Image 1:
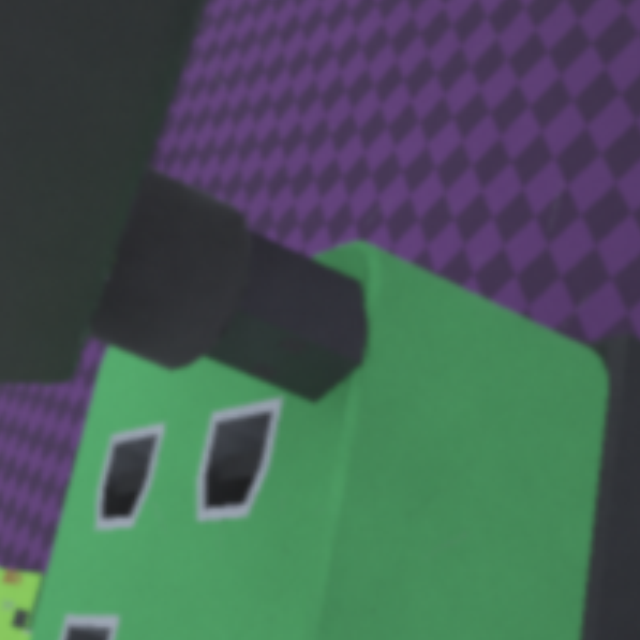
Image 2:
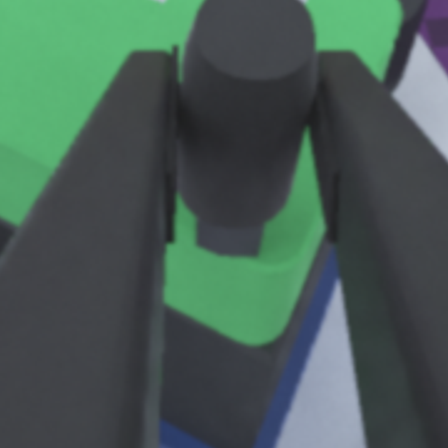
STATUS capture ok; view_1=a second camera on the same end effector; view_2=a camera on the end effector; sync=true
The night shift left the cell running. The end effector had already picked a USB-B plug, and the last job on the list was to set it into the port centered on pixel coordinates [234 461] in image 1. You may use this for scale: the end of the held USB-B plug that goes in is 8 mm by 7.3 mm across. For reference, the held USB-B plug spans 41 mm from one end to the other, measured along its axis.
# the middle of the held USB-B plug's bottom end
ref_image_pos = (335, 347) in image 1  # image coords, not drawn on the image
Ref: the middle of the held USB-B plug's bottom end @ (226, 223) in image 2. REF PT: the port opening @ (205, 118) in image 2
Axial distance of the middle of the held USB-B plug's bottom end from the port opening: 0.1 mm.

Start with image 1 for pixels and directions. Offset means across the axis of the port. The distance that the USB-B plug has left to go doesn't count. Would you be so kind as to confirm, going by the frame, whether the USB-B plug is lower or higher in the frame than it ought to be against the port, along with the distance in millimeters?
Higher, 11.3 mm
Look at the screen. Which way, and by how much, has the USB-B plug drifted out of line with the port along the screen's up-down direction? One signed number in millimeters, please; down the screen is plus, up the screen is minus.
-11.3 mm
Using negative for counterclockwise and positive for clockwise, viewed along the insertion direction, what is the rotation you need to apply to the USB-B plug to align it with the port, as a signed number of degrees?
+25.6°
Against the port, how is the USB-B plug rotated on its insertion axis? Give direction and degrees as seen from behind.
Anticlockwise 25.6°
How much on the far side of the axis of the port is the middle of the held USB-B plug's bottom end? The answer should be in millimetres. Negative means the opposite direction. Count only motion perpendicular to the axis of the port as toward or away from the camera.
-7.9
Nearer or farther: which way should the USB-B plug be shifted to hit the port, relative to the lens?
Farther
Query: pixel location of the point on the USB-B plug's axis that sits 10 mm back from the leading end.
(227, 299)
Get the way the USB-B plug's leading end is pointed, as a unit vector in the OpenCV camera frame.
[0.87, 0.38, 0.31]
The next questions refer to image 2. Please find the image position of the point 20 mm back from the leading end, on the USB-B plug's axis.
(238, 140)
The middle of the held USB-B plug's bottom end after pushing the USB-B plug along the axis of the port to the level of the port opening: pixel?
(226, 224)
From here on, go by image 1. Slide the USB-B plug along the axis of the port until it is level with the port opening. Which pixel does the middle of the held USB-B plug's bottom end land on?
(337, 348)
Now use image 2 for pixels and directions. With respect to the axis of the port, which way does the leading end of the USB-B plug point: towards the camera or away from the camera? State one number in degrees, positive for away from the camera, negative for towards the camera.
0.0
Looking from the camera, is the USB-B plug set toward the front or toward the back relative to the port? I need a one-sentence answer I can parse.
It is set toward the front.
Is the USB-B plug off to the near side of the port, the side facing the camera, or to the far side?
near
